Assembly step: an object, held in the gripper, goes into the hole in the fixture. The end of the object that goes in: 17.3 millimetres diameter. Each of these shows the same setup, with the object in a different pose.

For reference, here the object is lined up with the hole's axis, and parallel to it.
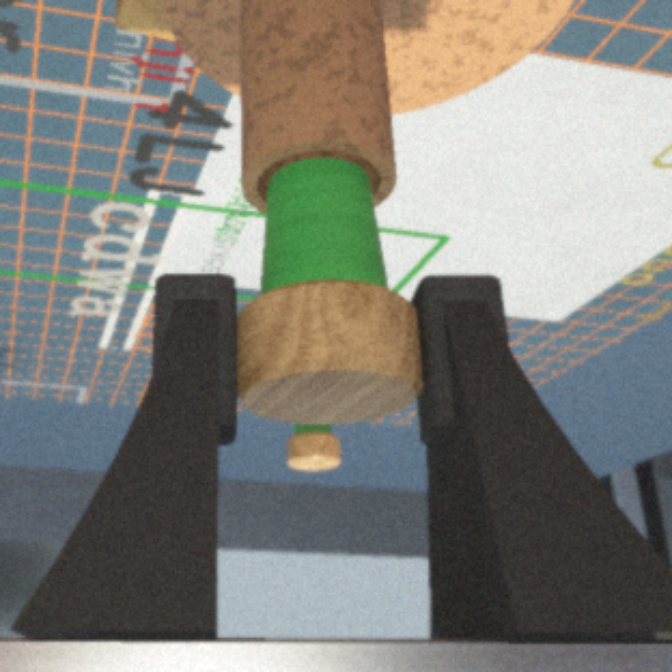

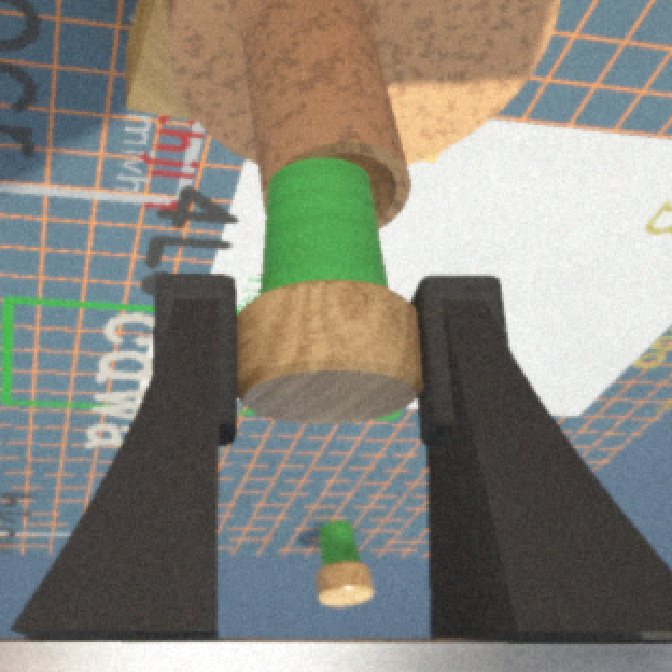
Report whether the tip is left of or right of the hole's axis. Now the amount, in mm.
2.3 mm left

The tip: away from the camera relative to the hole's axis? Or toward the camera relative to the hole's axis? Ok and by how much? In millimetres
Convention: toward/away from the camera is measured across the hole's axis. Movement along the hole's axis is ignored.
5.3 mm toward

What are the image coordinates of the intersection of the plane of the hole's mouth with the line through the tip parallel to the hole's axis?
[316, 176]

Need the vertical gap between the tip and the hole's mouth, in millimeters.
2.0

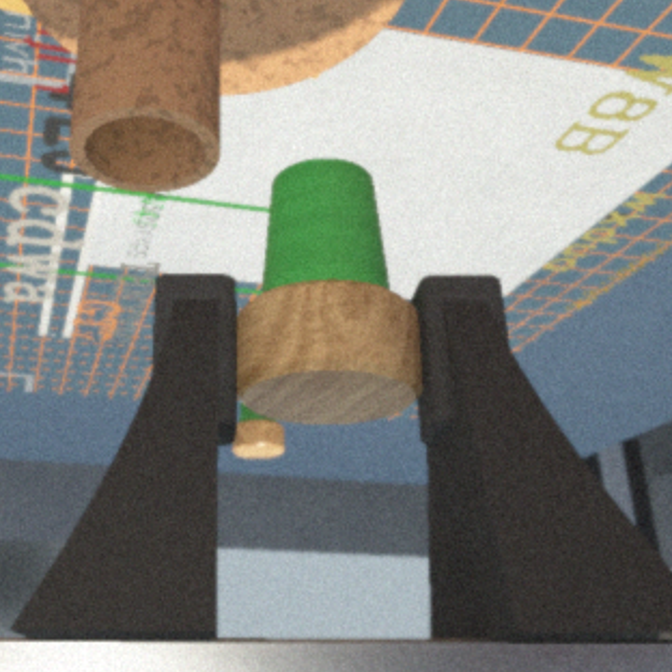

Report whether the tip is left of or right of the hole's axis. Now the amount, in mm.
25.9 mm right

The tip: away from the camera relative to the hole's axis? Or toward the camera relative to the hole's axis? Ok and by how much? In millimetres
0.2 mm toward

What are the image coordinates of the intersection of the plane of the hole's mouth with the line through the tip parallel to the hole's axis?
[320, 151]

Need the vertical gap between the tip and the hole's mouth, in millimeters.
6.0

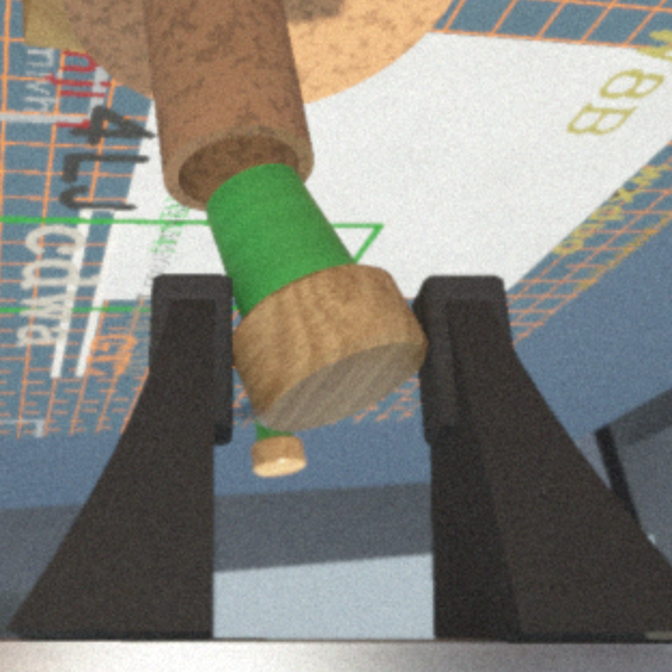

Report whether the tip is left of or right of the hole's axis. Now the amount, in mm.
1.4 mm right

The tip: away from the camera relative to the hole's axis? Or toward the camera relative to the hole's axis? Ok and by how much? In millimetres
1.2 mm away

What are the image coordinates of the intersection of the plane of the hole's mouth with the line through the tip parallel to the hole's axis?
[249, 175]

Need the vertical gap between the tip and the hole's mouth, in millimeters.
3.8

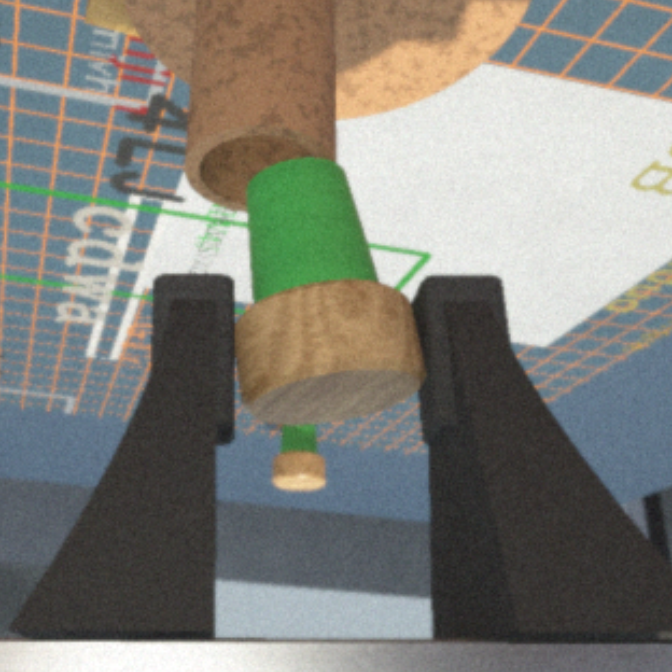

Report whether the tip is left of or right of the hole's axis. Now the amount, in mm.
5.3 mm right

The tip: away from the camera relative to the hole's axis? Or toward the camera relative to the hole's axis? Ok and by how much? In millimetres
0.3 mm toward

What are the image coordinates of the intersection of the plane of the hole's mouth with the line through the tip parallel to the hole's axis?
[296, 172]

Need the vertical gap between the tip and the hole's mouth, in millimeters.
2.4

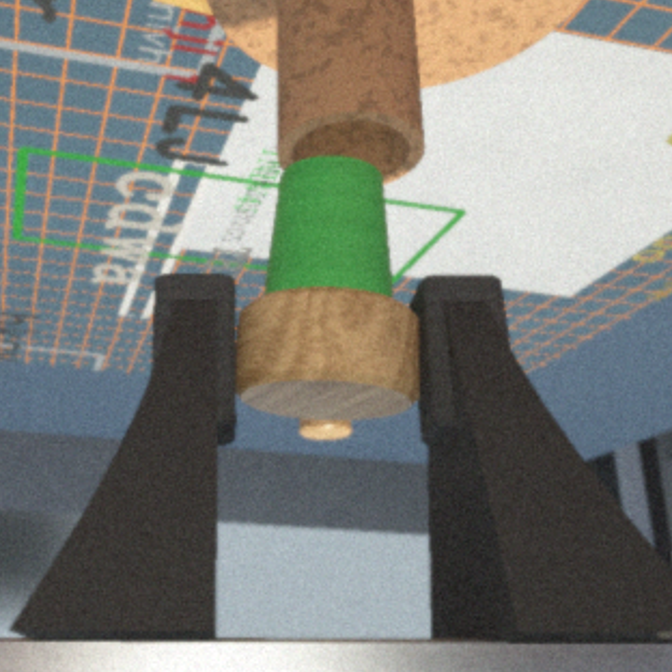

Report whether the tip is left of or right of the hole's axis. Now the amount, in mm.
2.9 mm left

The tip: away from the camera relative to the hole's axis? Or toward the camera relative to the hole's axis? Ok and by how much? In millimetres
6.4 mm toward

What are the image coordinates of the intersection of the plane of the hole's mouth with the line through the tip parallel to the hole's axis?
[329, 131]

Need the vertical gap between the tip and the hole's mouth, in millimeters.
8.2

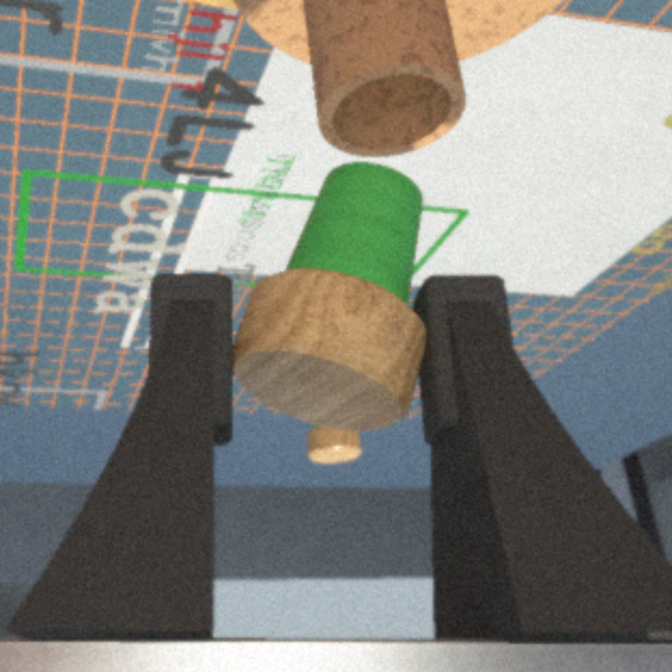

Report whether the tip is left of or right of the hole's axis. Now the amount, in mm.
4.5 mm left

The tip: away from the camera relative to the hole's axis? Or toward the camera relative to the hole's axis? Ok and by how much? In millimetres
1.2 mm toward

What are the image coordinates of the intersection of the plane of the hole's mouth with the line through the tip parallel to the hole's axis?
[361, 115]

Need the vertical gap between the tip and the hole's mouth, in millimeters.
14.3

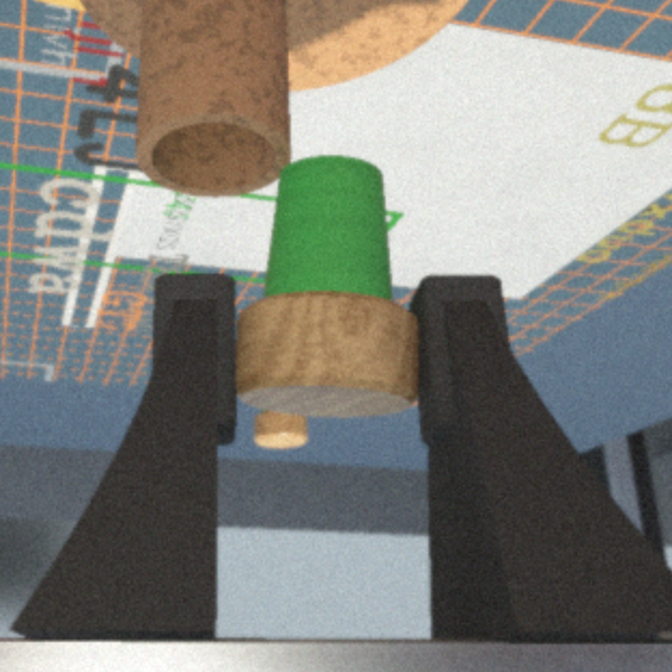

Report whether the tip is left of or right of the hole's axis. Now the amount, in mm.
16.6 mm right

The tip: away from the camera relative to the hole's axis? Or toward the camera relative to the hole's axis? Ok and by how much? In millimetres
1.2 mm away

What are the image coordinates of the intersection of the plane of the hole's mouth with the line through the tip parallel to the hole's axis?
[329, 159]

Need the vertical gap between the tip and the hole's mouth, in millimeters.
3.1
